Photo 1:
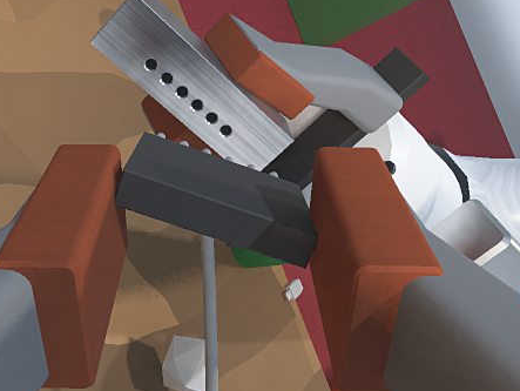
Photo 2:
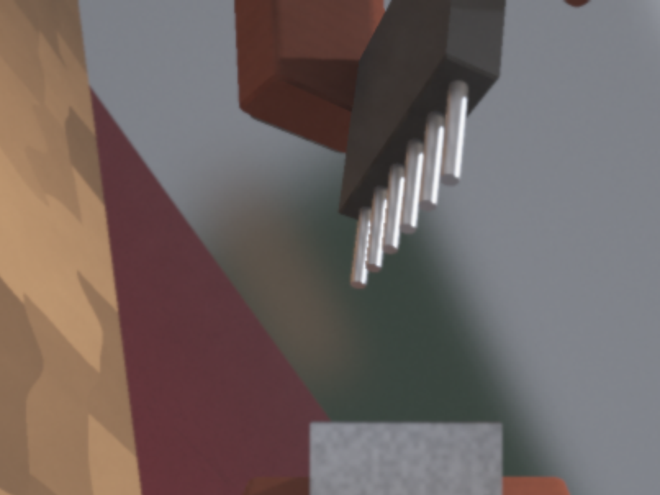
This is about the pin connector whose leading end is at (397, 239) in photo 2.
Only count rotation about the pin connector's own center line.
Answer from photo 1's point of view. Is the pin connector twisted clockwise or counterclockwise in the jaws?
clockwise
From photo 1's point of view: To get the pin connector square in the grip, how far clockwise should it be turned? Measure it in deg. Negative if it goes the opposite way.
-19
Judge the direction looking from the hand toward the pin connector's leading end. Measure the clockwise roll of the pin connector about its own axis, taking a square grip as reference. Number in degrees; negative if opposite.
19
